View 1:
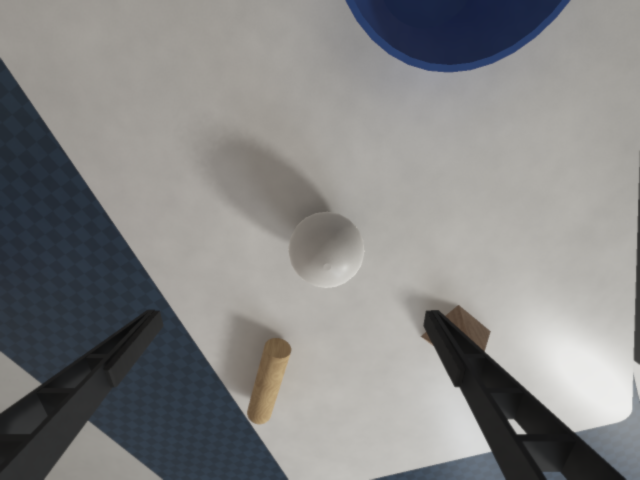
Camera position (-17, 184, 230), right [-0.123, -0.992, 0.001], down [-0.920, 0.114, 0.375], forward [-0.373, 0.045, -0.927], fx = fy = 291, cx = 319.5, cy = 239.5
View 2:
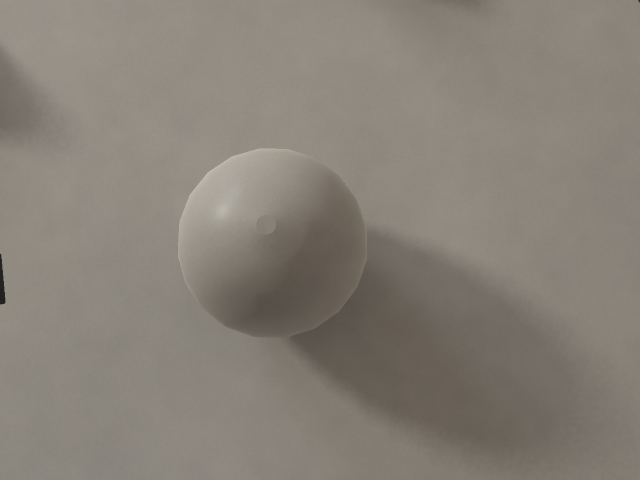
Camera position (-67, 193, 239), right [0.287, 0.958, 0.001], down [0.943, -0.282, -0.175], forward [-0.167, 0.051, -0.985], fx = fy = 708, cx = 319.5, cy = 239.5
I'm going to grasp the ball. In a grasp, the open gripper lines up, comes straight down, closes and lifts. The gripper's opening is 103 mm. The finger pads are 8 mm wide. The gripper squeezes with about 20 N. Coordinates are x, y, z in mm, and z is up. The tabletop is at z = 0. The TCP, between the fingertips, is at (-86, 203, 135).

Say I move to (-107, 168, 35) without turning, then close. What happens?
It's held firmly, and lifts cleanly.

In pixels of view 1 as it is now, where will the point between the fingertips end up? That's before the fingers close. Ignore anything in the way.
(356, 250)

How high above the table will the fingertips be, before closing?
35 mm
